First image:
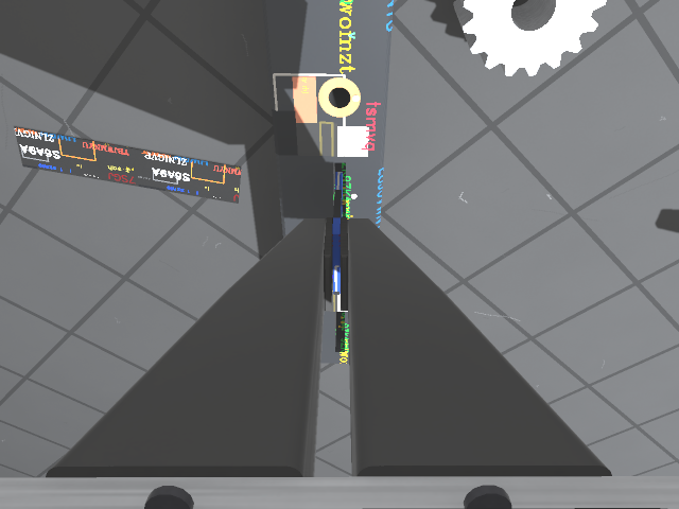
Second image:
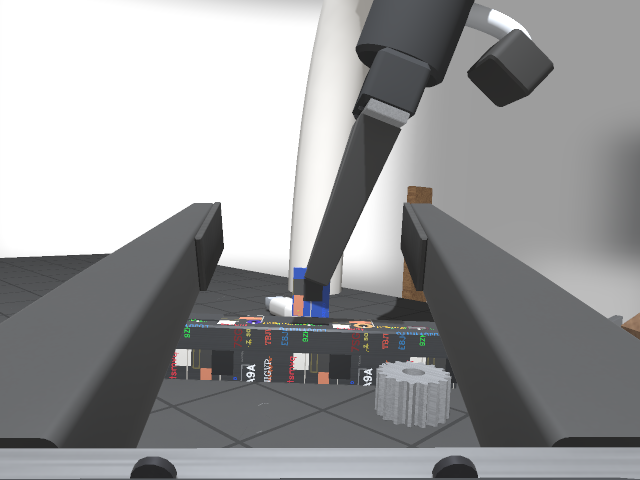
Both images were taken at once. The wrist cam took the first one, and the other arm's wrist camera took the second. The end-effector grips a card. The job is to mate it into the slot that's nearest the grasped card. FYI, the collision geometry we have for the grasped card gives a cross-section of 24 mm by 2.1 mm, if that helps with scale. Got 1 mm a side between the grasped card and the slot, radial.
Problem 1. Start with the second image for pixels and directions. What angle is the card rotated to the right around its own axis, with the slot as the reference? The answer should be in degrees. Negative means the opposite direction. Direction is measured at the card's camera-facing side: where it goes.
0.0
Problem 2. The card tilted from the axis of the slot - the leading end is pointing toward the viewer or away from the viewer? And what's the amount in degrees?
away, 0.3 deg
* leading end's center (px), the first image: (339, 201)
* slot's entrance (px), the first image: (339, 195)
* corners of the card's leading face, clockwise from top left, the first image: (335, 171), (342, 171), (342, 229), (336, 229)
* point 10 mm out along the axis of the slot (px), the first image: (338, 213)
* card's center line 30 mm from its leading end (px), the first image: (336, 261)
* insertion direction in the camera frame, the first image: [0.02, -0.66, 0.75]
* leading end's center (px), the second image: (310, 316)
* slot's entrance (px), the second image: (308, 323)
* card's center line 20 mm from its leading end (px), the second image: (311, 286)
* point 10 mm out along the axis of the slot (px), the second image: (309, 308)
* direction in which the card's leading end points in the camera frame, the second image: [-0.04, 1.00, 0.07]
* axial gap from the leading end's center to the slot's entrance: 4.6 mm
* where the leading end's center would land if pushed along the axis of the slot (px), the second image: (310, 323)
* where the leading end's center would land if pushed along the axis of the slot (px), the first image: (339, 193)
